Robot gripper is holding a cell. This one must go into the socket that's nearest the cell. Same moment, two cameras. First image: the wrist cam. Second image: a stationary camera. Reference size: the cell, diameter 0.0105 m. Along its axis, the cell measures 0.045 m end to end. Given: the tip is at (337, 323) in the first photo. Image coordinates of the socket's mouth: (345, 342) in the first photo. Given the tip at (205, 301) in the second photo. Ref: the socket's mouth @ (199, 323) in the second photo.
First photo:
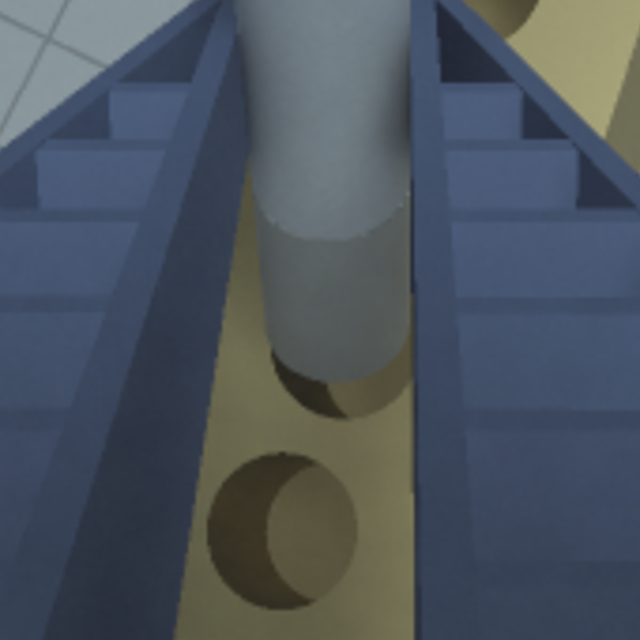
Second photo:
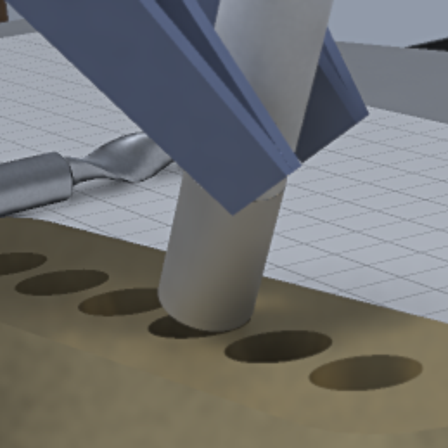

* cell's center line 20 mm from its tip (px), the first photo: (330, 154)
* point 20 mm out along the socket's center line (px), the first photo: (282, 314)
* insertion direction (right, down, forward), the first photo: [0.20, 0.19, 0.96]
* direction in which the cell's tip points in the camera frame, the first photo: [0.02, 0.63, 0.78]
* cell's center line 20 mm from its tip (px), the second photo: (241, 151)
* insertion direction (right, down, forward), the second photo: [0.09, 0.93, 0.35]
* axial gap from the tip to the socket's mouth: 0.25 cm
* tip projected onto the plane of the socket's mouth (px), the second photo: (208, 323)
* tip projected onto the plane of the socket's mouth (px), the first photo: (344, 326)
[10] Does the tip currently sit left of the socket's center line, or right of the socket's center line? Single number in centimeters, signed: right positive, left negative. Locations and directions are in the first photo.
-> -0.01
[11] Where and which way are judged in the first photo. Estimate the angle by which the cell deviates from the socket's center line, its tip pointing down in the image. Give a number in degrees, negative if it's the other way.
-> 27.4
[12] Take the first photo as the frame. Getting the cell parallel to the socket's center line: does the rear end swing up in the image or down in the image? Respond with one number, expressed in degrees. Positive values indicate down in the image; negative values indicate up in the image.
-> 27.4
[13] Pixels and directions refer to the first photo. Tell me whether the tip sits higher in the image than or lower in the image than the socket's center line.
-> higher
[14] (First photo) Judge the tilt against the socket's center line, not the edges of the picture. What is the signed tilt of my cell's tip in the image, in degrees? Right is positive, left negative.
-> -9.2°
